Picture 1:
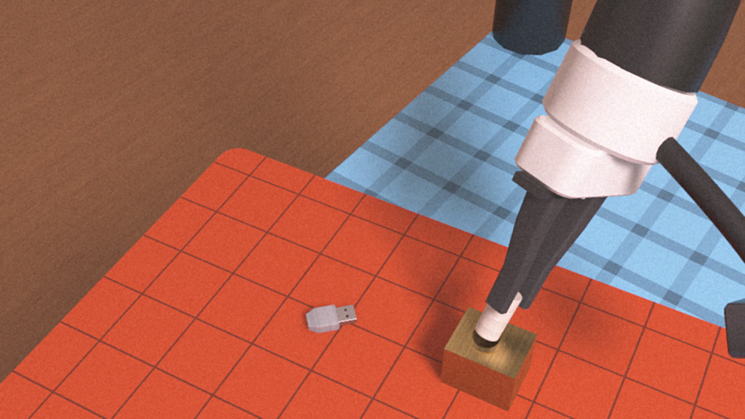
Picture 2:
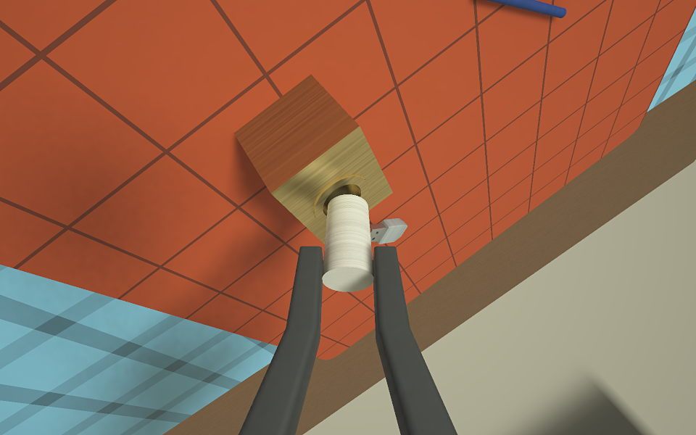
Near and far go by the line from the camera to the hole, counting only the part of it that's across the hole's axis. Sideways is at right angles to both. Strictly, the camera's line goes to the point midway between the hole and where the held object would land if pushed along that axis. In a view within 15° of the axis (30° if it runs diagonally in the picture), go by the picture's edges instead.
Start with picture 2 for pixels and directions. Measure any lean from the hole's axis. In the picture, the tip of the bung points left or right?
right

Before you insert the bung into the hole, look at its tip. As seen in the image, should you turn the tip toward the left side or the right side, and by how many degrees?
The left side, 28 degrees

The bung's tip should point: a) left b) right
a
